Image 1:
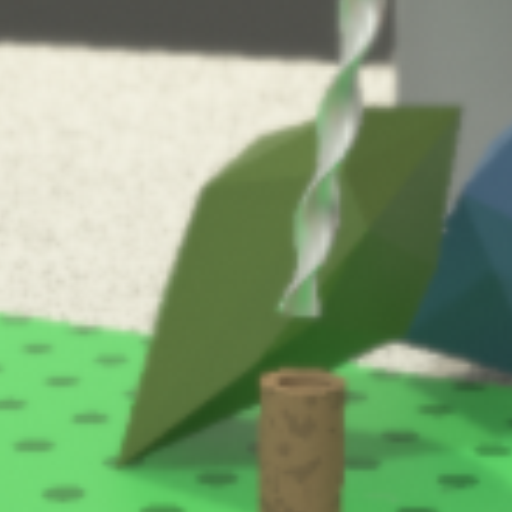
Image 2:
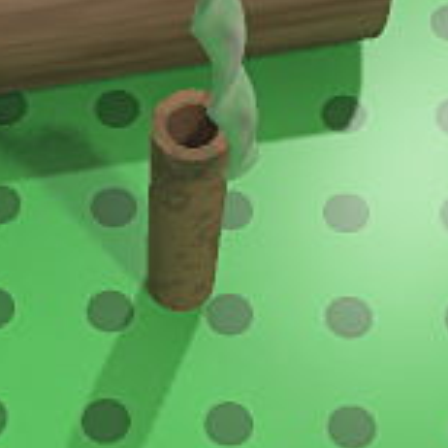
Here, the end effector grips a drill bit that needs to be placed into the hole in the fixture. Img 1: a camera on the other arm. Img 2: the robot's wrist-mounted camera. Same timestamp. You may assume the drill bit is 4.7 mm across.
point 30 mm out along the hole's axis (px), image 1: (310, 92)
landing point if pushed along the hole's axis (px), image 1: (296, 356)
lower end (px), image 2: (241, 164)
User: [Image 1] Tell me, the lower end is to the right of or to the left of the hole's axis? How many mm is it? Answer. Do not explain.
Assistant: 0.8 mm left
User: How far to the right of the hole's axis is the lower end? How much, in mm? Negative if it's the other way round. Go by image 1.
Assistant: -0.8
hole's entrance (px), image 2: (192, 124)
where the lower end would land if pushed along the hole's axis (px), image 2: (237, 192)
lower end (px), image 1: (297, 313)
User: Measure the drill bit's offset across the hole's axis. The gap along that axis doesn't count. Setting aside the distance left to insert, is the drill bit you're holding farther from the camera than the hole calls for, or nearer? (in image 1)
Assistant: Farther
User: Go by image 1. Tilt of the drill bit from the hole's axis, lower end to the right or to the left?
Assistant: left
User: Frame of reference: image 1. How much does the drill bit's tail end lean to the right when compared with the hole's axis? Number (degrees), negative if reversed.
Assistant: 10
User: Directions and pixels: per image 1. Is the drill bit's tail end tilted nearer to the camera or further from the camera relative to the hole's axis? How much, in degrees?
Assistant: 3 degrees nearer
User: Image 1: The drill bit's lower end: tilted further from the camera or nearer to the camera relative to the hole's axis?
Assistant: further
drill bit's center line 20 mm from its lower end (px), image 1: (335, 135)
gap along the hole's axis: 4.9 mm
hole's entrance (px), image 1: (303, 381)
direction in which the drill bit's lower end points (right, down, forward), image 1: [-0.22, 0.94, 0.27]
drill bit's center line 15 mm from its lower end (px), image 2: (225, 70)
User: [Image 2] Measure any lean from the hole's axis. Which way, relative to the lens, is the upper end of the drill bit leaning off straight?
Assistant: Toward the lens
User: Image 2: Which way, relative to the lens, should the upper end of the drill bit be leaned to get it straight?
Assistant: Away from the lens
